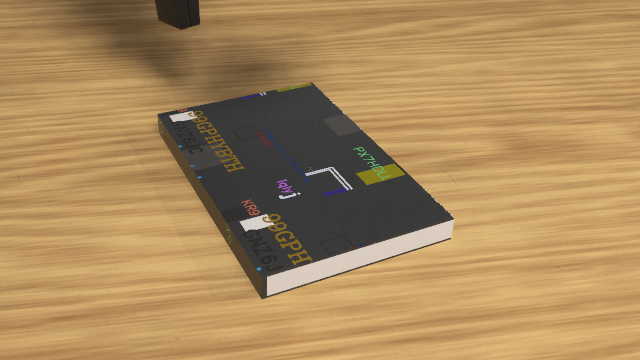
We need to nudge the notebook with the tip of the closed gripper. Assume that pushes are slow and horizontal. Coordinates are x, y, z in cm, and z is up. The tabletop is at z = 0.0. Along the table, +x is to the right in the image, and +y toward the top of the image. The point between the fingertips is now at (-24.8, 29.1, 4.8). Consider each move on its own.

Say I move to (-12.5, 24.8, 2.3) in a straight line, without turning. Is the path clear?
Yes

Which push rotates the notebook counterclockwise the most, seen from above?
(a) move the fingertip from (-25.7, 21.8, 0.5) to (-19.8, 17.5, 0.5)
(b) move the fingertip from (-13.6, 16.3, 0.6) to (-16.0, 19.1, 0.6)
(a)

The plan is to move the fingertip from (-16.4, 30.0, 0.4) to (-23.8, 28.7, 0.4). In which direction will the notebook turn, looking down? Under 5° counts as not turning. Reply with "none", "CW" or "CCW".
CCW

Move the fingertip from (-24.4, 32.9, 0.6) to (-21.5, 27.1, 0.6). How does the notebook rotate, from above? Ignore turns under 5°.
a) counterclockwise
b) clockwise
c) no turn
c

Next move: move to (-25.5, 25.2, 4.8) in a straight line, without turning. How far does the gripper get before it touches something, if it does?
All the way

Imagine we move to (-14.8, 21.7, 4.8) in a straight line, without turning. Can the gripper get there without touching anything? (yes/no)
yes
